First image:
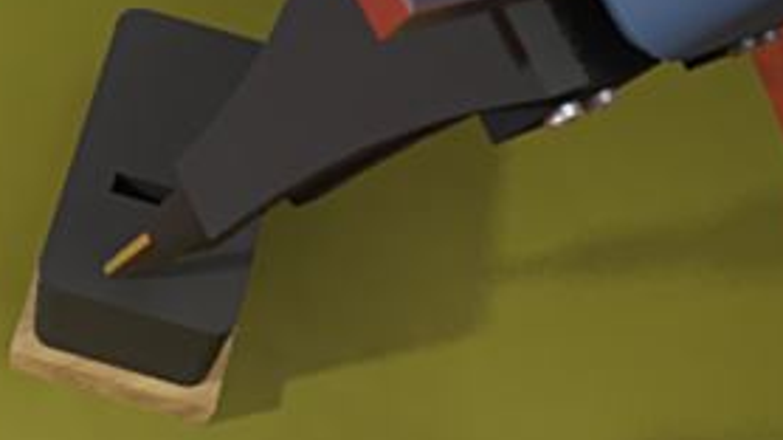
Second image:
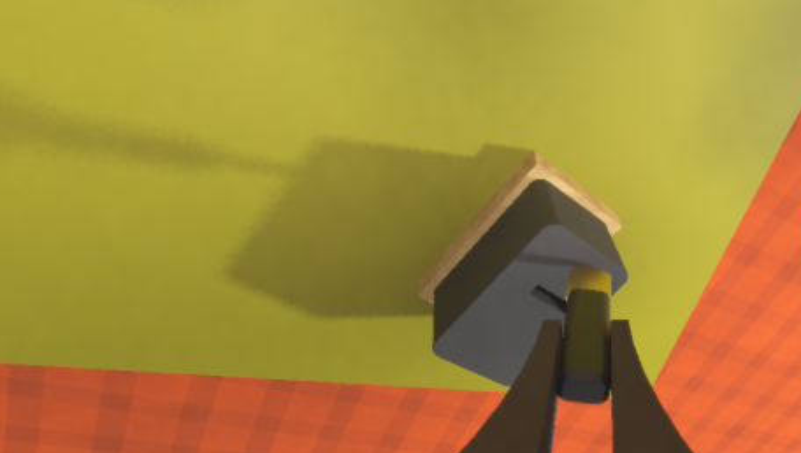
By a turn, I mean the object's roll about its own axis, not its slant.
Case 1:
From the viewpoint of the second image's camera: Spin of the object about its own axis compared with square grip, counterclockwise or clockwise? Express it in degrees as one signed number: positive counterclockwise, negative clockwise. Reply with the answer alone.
-8
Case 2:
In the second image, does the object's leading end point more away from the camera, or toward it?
Away
